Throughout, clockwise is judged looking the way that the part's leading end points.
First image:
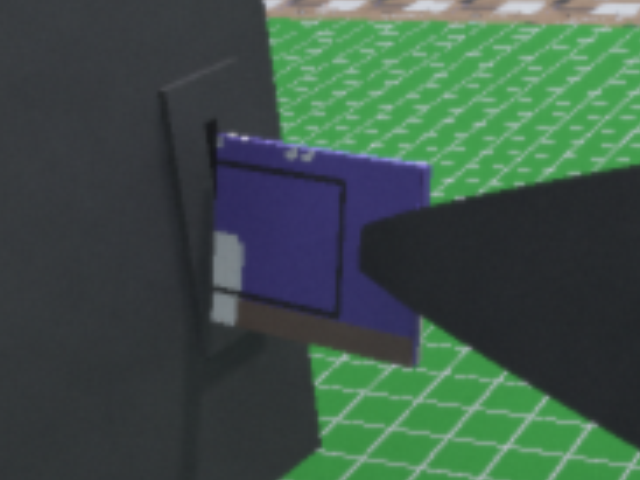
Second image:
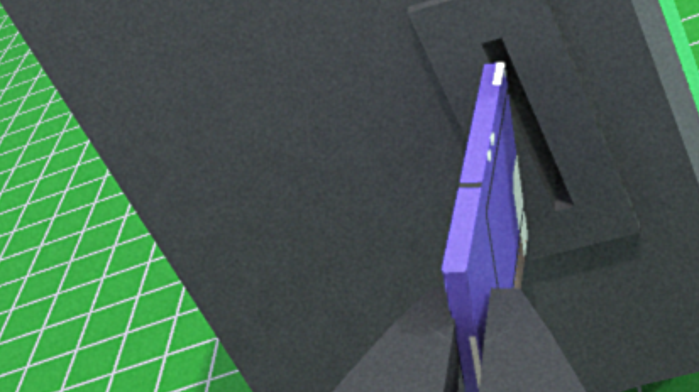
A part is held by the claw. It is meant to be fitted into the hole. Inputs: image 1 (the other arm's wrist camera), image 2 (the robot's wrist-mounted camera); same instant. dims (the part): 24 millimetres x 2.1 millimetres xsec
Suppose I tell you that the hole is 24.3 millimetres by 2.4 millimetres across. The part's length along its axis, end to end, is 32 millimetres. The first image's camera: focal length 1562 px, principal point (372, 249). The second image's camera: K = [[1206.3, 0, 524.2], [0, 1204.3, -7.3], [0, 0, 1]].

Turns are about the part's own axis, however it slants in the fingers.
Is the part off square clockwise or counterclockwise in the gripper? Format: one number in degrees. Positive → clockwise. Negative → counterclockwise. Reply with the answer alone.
-6
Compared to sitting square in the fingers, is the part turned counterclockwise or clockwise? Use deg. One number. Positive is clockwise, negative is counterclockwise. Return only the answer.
-6
